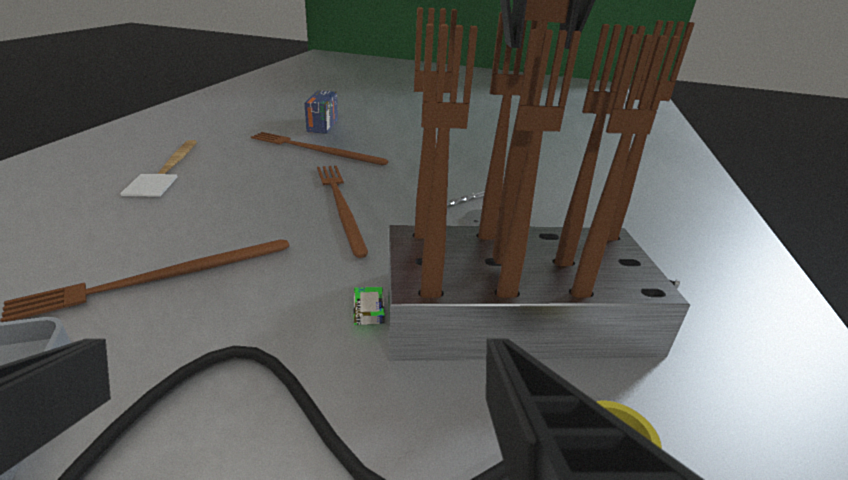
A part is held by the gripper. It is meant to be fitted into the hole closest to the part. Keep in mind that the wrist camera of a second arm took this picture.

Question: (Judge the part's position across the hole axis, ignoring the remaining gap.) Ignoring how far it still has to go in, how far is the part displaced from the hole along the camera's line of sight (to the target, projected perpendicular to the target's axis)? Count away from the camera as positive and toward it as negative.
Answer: -5.4 mm

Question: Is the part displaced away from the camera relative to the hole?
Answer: No

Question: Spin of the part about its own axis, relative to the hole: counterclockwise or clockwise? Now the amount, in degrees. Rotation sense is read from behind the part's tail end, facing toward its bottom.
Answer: Clockwise, 11°

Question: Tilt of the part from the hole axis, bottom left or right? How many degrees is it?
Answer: 0°
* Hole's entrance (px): [496, 261]
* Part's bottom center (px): [500, 262]
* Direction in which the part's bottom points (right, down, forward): [-0.05, 0.85, 0.52]
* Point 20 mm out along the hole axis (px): [501, 230]
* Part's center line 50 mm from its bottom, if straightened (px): [515, 177]
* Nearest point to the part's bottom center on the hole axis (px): [496, 256]
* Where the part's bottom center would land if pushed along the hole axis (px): [499, 268]
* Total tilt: 0°
